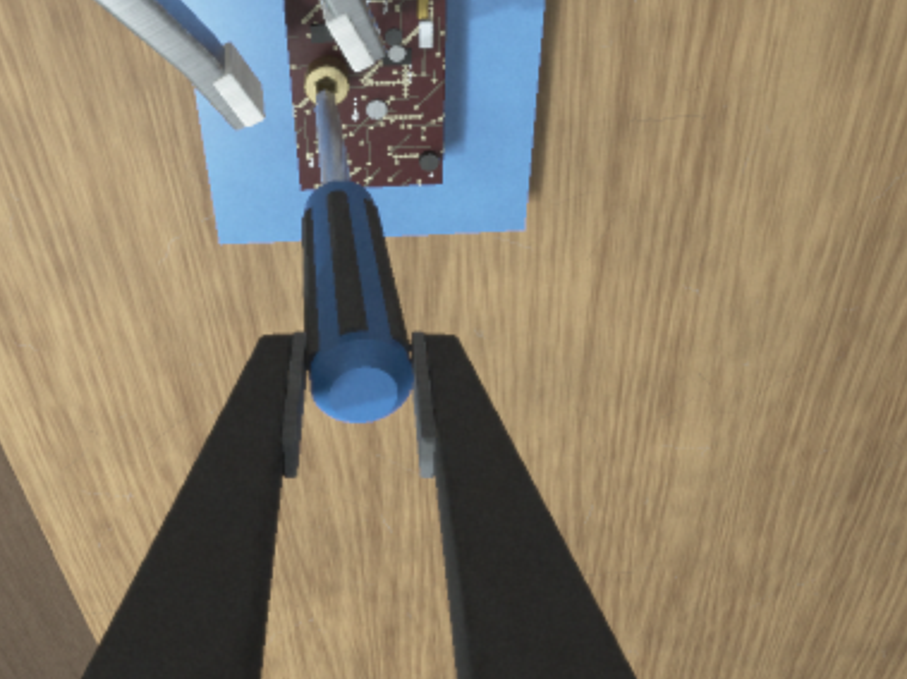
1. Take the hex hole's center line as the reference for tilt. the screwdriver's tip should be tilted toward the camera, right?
yes

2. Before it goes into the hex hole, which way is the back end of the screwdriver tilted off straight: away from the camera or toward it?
The back end is tilted 7° toward the camera.

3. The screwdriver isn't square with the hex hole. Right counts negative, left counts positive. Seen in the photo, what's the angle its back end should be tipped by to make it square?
3°

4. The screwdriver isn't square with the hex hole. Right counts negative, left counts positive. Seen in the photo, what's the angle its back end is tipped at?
-3°
